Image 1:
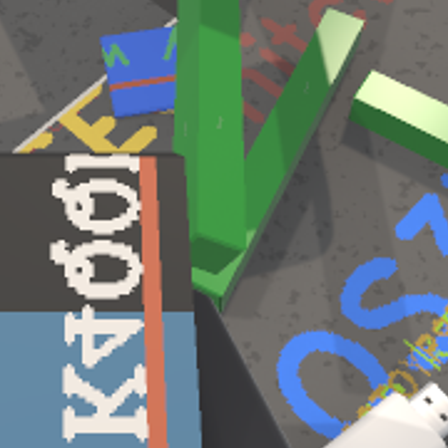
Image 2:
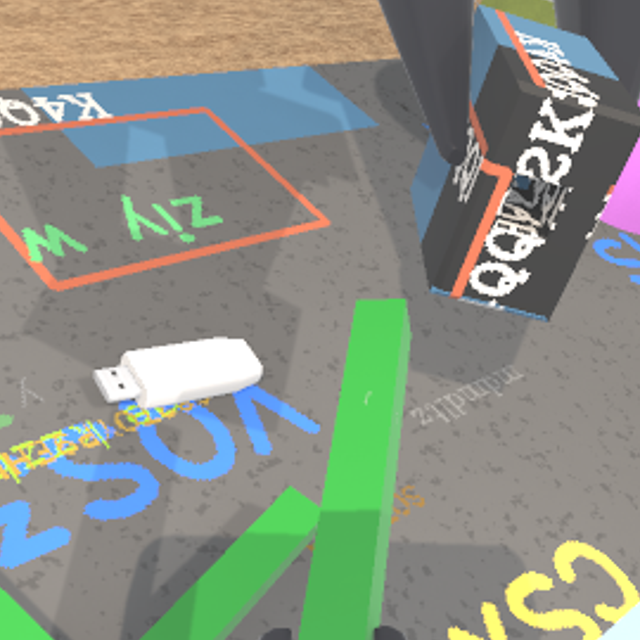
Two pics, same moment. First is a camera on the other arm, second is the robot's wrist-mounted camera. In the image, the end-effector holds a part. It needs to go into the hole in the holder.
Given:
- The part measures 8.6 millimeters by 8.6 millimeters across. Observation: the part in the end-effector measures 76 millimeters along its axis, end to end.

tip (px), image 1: [207, 256]
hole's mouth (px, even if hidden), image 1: [91, 211]
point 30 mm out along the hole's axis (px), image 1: [90, 21]
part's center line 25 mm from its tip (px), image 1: [207, 131]
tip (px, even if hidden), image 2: [384, 316]
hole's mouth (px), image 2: [532, 207]
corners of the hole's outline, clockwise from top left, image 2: [517, 175], [569, 189], [547, 238], [496, 224]
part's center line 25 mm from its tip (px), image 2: [369, 422]
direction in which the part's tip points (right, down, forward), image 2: [0.12, -0.70, 0.70]
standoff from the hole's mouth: 3.2 mm
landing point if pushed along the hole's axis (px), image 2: [383, 306]
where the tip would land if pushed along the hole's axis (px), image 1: [208, 276]
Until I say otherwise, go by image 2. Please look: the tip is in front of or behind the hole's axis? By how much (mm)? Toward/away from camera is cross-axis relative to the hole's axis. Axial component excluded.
behind, 11.9 mm
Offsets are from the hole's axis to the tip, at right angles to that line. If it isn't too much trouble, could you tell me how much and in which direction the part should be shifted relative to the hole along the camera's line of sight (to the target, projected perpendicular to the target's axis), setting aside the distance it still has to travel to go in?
11.9 mm toward the camera
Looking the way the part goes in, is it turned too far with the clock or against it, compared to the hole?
Against it
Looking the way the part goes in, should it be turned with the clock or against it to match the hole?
With it
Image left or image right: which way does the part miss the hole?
Image left
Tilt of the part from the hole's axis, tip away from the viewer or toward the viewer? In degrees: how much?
toward, 8°
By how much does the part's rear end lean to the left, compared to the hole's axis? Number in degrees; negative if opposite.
11
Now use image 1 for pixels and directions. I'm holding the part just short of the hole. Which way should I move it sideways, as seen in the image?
Left.
